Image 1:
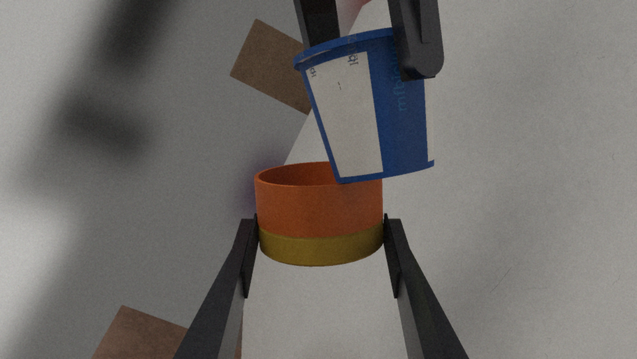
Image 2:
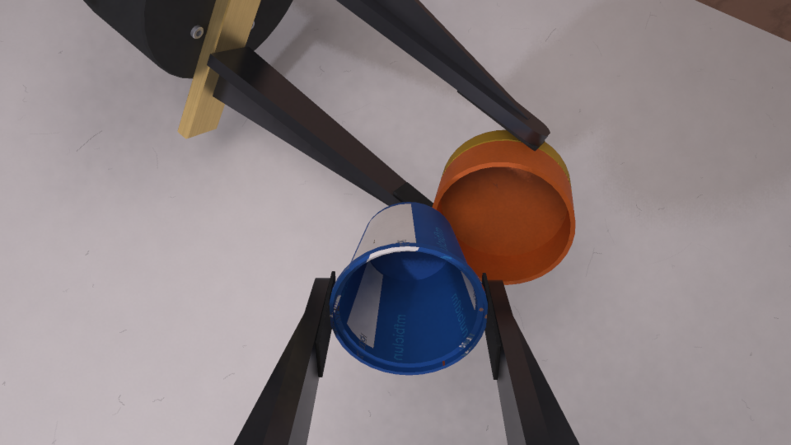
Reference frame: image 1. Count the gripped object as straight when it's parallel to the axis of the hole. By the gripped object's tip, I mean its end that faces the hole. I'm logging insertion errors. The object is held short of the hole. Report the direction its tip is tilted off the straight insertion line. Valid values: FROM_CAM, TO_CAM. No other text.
TO_CAM
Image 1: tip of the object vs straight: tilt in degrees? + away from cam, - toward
-7°
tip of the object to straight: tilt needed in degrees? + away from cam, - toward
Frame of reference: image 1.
+7°
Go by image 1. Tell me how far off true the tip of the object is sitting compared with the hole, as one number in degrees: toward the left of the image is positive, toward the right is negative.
-8°
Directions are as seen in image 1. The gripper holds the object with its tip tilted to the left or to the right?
The tip is tilted to the right.
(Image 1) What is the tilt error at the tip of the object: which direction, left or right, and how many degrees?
Right, 8°
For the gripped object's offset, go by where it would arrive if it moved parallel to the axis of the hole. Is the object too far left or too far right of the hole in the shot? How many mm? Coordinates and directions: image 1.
Right, 21 mm
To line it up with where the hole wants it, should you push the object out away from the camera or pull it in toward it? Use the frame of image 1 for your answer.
Push out
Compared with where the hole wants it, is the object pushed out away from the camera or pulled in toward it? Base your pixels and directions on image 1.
Pulled in
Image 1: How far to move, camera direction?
20 mm away from the camera.
